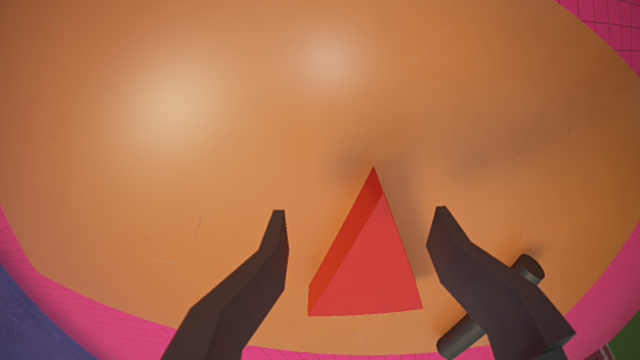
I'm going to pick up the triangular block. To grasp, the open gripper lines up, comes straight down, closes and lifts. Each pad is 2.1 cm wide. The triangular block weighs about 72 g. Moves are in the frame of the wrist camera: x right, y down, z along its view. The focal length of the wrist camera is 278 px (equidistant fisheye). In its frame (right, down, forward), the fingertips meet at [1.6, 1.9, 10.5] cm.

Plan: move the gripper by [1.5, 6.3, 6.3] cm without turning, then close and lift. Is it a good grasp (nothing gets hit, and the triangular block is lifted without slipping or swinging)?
No.
